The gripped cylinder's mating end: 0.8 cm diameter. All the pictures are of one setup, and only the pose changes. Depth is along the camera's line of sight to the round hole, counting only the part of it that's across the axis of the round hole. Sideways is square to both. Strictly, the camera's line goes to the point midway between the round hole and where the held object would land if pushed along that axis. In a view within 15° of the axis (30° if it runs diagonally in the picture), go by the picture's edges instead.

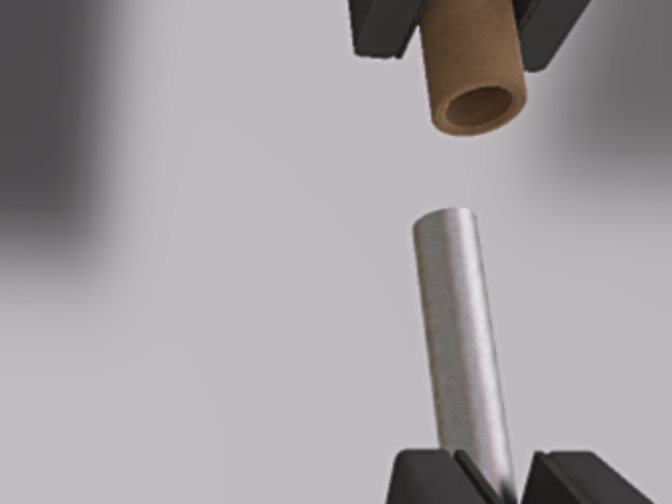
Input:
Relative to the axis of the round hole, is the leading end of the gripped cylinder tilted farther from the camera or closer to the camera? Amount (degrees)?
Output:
0.0 degrees
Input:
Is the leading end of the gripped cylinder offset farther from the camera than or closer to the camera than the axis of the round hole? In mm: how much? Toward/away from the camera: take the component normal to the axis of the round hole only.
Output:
closer, 9 mm
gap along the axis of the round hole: 23 mm

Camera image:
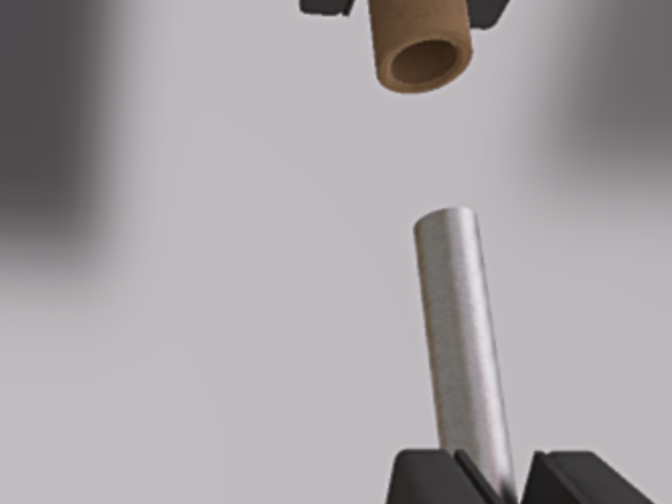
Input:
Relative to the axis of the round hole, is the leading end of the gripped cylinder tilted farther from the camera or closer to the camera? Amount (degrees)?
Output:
0.0 degrees
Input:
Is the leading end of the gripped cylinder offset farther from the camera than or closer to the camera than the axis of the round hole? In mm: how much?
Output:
0 mm
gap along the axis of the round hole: 26 mm

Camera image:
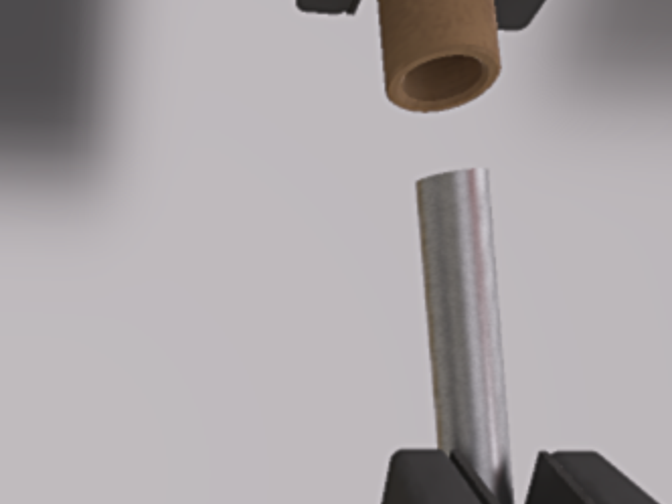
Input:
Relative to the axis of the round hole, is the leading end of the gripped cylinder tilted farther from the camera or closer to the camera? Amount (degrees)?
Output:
closer, 20.4 degrees
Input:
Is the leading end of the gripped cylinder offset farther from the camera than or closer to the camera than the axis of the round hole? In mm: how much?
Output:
farther, 1 mm
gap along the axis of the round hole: 12 mm
